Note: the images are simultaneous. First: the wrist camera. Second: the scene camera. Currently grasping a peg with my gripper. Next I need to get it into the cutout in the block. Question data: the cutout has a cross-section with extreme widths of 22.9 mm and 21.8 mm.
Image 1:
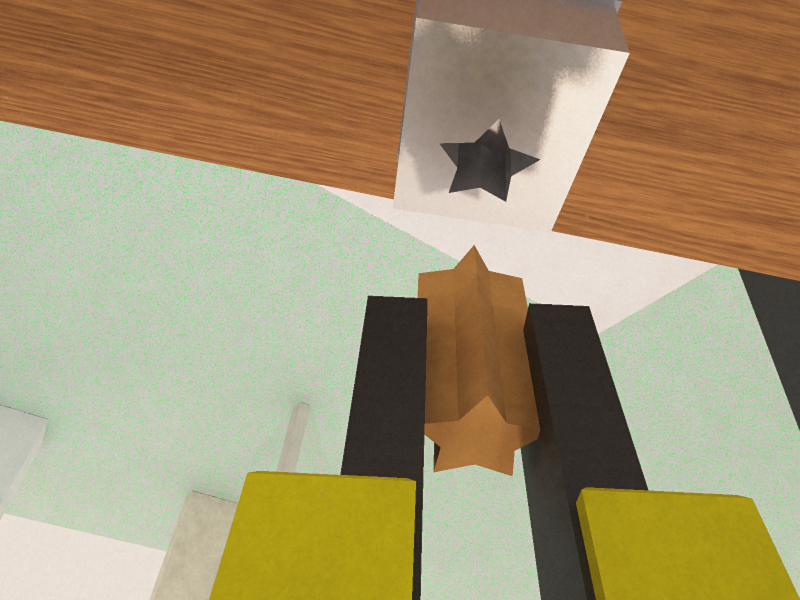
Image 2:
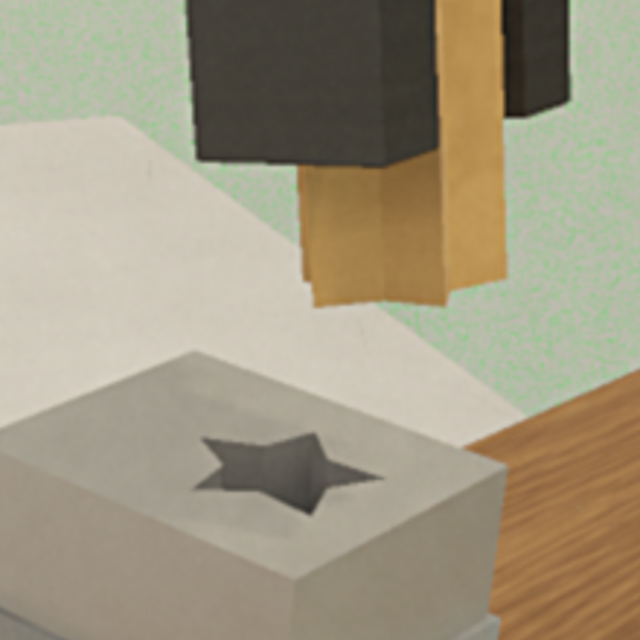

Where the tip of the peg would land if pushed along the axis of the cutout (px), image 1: [471, 208]
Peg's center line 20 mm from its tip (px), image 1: [473, 355]
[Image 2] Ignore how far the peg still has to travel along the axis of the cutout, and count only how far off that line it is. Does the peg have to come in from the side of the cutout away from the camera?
No
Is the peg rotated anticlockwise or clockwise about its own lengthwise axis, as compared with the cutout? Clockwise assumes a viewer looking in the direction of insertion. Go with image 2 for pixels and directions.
Anticlockwise
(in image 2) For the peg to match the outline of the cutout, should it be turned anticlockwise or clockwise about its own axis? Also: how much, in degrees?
6° clockwise
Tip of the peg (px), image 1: [468, 288]
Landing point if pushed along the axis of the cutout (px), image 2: [372, 509]
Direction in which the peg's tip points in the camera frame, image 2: [0.08, 0.95, 0.29]
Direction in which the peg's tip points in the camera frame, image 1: [0.04, -0.64, 0.77]
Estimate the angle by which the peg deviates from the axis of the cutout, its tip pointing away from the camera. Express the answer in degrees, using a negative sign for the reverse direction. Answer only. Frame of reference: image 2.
-8
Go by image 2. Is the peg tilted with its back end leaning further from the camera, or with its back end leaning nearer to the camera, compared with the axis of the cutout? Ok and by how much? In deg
8° further
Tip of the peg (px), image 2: [396, 287]
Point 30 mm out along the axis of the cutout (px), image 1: [485, 261]
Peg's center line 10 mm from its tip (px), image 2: [392, 193]
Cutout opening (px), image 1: [486, 165]
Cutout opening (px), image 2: [280, 469]
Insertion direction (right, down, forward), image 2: [-0.04, 0.90, 0.43]
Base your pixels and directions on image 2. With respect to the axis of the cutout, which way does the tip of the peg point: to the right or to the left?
Right
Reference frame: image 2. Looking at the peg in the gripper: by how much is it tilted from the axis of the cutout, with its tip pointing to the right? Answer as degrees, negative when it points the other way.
8
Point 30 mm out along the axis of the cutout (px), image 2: [302, 218]
